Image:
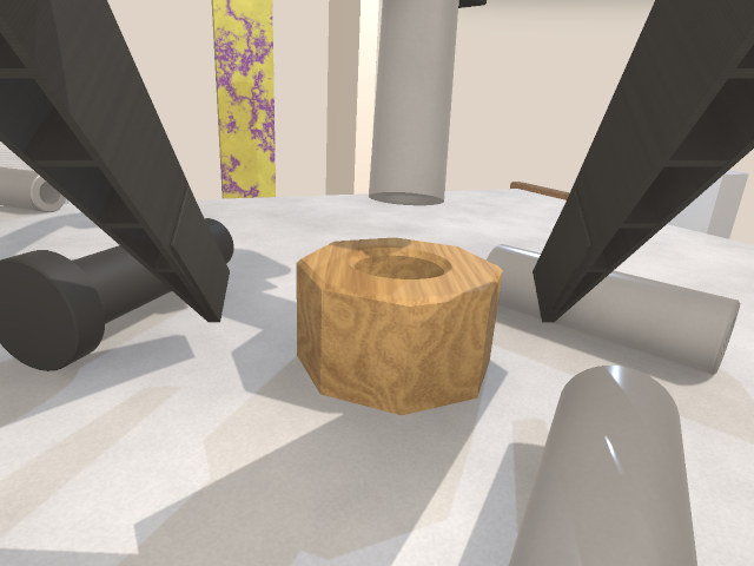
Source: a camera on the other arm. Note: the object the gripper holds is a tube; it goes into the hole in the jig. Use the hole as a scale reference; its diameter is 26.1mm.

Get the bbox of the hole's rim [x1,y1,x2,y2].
[354, 249, 444, 276]

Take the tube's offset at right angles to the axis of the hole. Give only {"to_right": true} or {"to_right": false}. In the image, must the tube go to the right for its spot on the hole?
{"to_right": false}

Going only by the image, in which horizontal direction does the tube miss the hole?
Rightward

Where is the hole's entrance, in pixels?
(399, 261)

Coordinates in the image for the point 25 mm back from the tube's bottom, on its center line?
(411, 120)

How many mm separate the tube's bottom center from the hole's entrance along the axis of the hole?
14 mm

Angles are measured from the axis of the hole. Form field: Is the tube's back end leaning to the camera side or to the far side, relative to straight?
The back end leans 19° to the far side.

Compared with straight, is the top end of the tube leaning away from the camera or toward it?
Away

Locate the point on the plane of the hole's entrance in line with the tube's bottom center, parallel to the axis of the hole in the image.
(403, 243)

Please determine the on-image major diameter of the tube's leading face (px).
75

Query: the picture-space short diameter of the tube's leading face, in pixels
13

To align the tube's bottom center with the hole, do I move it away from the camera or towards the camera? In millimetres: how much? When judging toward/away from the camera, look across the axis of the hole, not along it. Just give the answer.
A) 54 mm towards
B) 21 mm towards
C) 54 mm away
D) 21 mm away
B

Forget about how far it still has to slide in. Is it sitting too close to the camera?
No

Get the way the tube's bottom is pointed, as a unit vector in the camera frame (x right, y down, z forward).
[-0.07, 1.00, 0.01]

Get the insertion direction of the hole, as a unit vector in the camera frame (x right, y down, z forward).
[-0.05, 0.94, 0.34]
